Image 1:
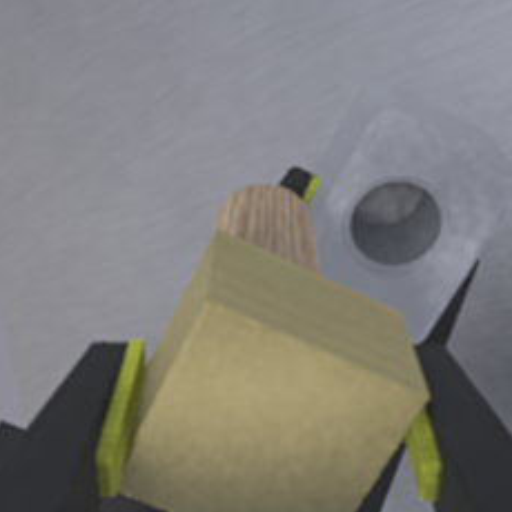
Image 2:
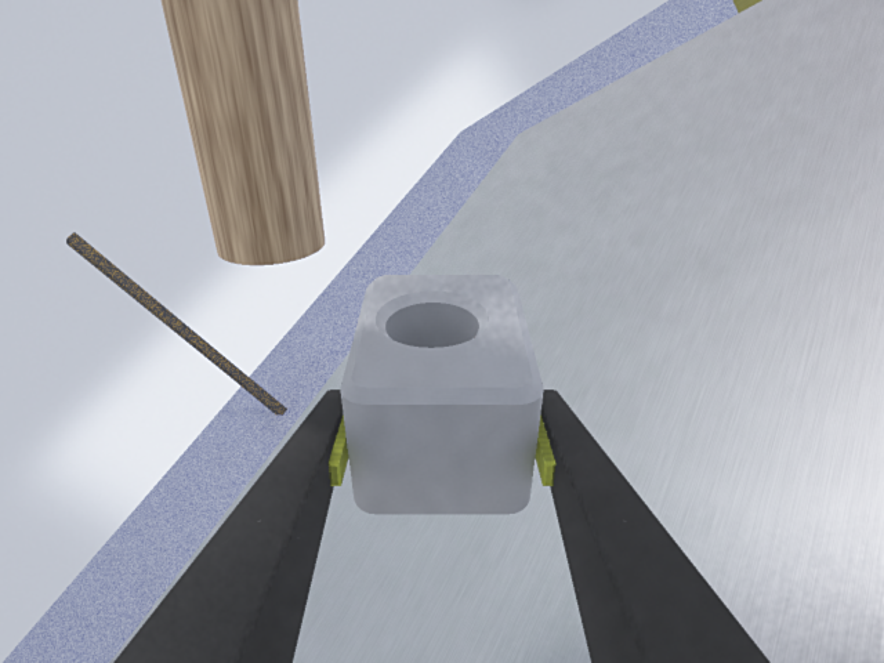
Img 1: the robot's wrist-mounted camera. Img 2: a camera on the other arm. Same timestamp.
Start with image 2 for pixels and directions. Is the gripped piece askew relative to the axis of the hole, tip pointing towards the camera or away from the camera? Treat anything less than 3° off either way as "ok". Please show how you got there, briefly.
If it were straight, the gripped piece would be seen about 69° from end-on
It's seen about 70° from end-on
Its rear end leans 70 - 69 = 1° away from the camera, so its tip points towards the camera
Answer: ok
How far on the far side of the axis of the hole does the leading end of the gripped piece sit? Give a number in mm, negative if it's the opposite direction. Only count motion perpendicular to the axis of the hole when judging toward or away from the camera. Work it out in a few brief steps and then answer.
Image 2: tip at (272, 245), hole at (432, 316)
Image 1: tip at (263, 230), hole at (396, 227)
Let g be the gap along the axis, d the offset away from image 2's camera, and s the offset to the right in image 2
s ≈ -29.9 mm
In image 2 it looks 13.6 mm out along the axis: 0.87 g + 0.49 d + 0.07 s = 13.6
In image 1 it looks -8.1 mm out along the axis: 0.4 g - 0.73 d + 0.56 s = -8.1
Solving: g = 18.9 mm, d = -1.5 mm
Answer: -1.5
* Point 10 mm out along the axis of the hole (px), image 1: (403, 245)
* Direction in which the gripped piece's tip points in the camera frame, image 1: [0.02, -0.38, 0.93]
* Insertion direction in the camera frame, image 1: [0.03, -0.40, 0.92]
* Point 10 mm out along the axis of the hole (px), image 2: (431, 274)
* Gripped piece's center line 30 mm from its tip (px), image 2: (242, 64)
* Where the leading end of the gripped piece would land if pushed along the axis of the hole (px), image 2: (287, 332)
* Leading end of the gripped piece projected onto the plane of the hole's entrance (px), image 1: (263, 196)
